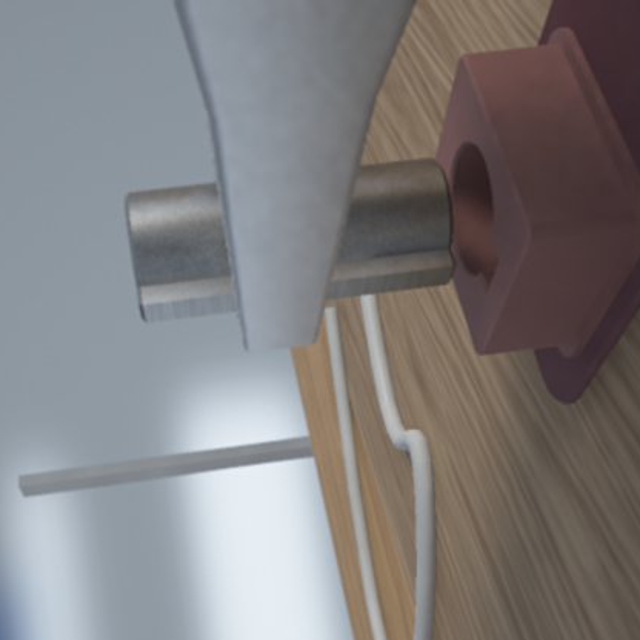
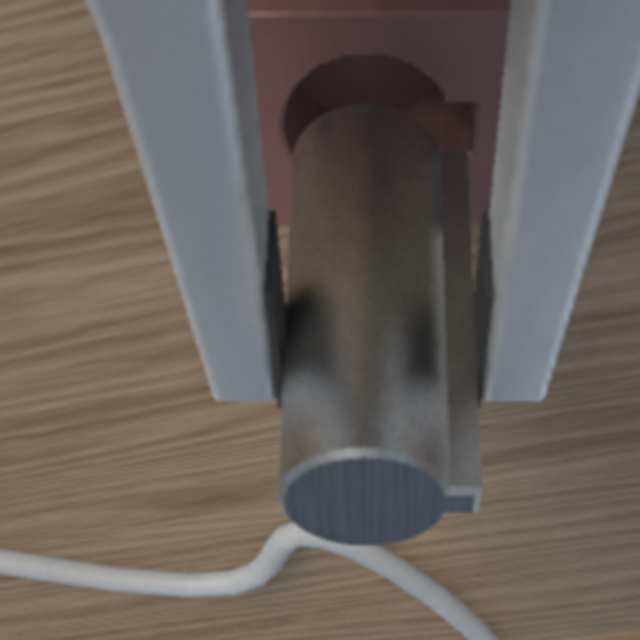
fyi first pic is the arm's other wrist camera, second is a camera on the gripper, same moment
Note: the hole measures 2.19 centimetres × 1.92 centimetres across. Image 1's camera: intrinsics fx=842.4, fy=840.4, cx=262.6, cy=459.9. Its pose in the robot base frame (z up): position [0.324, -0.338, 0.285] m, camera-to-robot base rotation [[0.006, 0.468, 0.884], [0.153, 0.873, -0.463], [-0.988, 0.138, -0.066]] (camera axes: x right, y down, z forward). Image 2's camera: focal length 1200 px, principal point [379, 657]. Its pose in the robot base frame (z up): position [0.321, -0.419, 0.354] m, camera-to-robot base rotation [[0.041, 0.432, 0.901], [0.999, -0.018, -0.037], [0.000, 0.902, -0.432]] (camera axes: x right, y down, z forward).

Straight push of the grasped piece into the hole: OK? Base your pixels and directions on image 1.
Yes. It's lined up and straight, so push it straight in.
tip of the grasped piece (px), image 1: [436, 215]
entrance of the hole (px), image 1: [469, 211]
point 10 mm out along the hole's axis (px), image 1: [404, 219]
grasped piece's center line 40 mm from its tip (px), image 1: [170, 248]
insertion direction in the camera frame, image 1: [0.99, -0.14, 0.07]
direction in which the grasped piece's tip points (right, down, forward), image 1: [0.99, -0.14, 0.07]
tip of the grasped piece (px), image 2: [367, 163]
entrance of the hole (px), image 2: [367, 130]
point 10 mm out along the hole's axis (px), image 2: [366, 195]
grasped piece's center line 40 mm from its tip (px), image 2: [365, 457]
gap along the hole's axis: 5.1 mm
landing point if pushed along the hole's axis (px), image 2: [367, 131]
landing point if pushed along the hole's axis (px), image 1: [469, 211]

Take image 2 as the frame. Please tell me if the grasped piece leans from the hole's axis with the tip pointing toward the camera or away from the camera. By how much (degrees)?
0°
